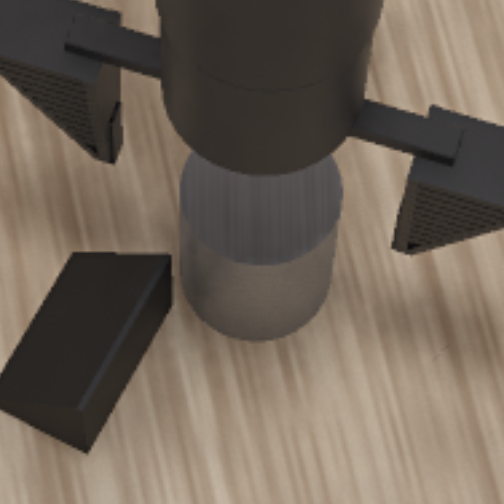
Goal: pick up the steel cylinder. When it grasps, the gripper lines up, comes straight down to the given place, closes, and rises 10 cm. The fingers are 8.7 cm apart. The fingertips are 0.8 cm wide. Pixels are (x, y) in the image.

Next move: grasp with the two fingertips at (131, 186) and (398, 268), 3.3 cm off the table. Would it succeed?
Yes
